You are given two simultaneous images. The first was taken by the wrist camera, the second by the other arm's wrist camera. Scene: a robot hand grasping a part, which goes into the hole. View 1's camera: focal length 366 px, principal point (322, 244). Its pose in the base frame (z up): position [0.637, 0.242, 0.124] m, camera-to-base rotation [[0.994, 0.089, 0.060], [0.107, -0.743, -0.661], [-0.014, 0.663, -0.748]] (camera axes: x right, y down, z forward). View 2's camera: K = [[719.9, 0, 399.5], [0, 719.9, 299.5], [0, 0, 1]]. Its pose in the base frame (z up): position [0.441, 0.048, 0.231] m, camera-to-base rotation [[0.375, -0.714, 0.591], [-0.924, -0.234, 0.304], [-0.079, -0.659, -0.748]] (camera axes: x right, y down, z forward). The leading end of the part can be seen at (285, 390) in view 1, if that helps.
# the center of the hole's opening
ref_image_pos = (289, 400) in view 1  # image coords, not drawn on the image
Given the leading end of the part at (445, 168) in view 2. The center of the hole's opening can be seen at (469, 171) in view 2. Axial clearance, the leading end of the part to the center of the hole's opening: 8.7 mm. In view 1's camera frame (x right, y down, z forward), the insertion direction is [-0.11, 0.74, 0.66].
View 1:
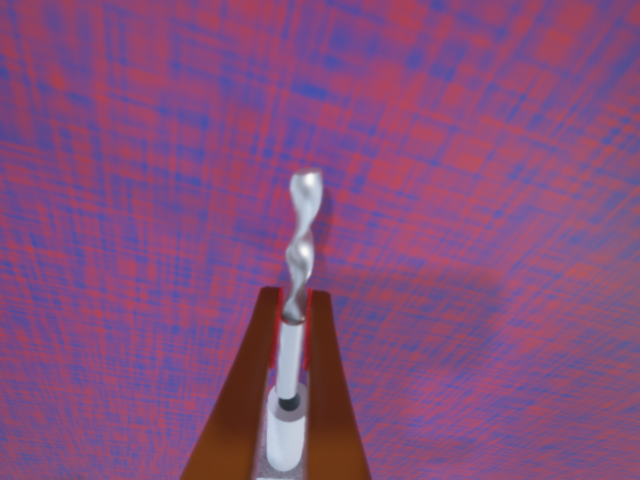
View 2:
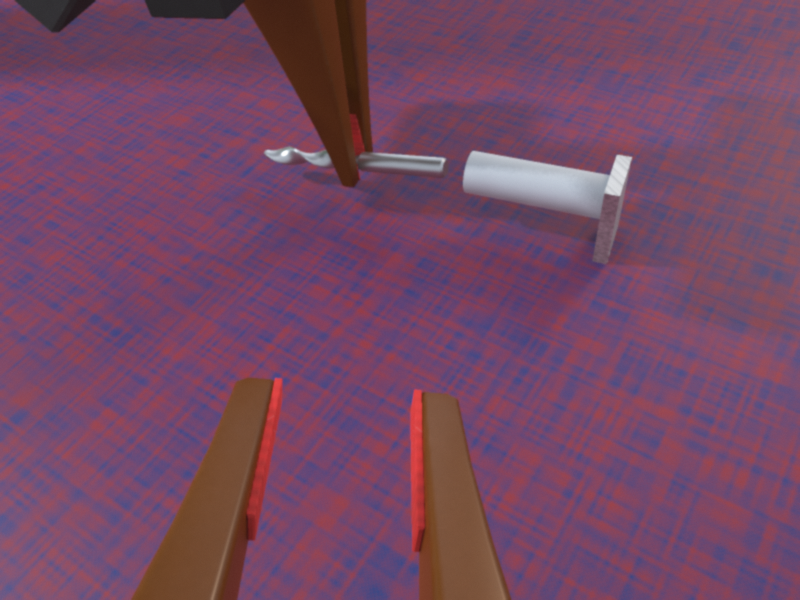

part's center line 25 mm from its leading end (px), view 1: (291, 339)
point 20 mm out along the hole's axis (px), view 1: (292, 370)
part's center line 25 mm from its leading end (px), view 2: (384, 163)
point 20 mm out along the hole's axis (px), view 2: (418, 162)
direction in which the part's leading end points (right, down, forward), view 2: [0.90, 0.15, -0.41]
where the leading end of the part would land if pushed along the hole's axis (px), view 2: (468, 172)
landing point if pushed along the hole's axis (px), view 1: (284, 402)
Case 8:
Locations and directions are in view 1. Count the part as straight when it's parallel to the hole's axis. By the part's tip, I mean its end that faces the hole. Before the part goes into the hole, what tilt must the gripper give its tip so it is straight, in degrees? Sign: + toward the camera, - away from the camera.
-8°
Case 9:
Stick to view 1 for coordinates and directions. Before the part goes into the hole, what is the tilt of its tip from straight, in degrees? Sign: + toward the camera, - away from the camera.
+8°
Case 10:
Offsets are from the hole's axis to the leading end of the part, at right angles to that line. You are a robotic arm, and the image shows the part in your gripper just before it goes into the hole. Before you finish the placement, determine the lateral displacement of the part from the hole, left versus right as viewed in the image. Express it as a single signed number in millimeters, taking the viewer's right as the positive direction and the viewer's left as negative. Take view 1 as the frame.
-1.5 mm
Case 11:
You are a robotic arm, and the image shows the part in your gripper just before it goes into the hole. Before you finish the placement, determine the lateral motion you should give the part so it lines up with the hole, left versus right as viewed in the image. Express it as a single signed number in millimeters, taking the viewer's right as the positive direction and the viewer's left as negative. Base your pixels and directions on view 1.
+1.5 mm
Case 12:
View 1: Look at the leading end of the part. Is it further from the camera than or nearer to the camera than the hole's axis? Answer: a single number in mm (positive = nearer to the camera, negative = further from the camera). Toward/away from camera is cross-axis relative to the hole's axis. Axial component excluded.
0.9
